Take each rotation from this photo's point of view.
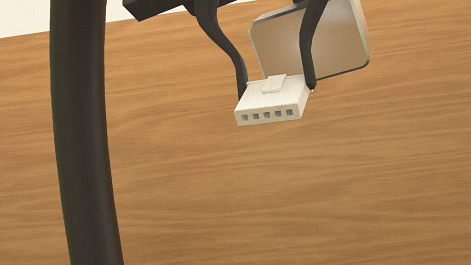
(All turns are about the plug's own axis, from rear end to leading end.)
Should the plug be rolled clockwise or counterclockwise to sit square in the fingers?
Counterclockwise
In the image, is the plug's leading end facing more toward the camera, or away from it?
Toward
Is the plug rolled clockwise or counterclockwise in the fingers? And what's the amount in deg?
10° clockwise
